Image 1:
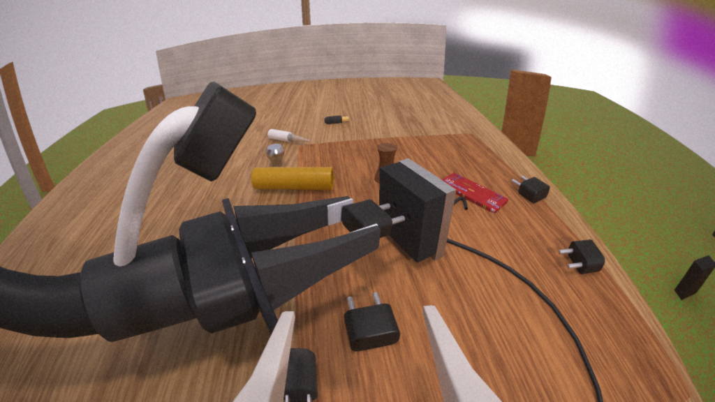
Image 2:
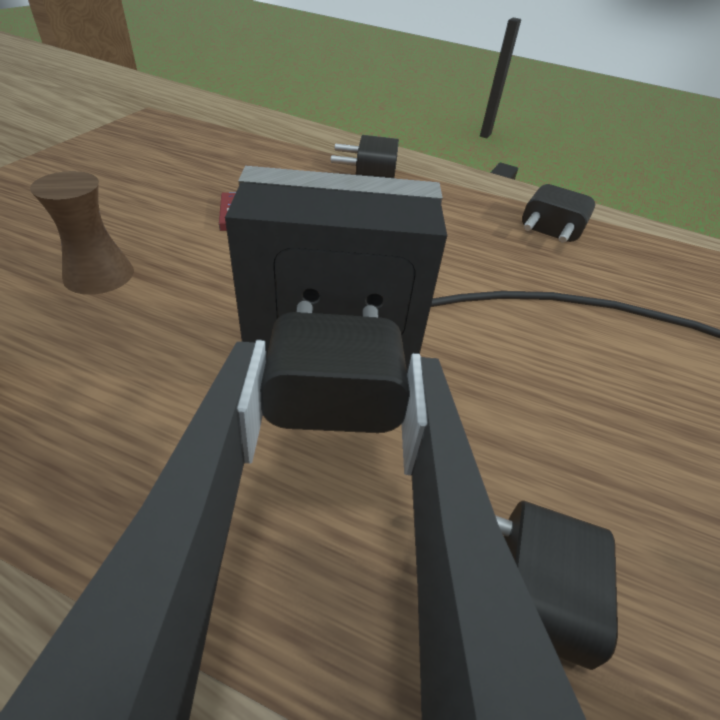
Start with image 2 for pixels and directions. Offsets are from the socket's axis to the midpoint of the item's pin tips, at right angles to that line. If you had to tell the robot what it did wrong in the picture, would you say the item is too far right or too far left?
I'd say it's too far left.

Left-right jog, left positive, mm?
-1.3 mm

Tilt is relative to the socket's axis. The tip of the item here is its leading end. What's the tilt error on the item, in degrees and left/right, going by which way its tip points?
2° left

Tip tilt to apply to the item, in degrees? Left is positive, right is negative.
-2°

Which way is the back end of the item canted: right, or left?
It's canted right.

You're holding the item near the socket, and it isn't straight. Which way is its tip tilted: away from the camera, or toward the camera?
away

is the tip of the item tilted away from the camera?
yes

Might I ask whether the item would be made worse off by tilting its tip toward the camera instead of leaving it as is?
No

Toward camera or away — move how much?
0.8 mm toward the camera.

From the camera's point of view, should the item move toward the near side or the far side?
Toward the near side.

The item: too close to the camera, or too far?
Too far
